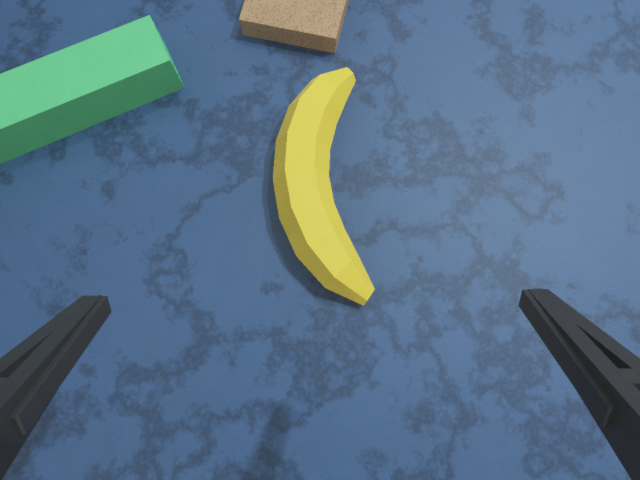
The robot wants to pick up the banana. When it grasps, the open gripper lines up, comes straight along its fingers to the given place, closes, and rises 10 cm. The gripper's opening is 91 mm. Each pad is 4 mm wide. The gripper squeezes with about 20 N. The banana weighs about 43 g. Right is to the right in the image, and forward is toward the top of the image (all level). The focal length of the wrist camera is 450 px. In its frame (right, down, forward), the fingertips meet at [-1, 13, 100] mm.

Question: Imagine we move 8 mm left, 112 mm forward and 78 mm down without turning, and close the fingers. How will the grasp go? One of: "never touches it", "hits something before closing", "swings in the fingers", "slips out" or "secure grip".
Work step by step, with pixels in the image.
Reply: Open fingertips: [199, 68] and [402, 64]
Their height above the table: 35 mm
Way in: clear.
Between the pads: nothing. They close 17 mm to the side of it.
Answer: never touches it
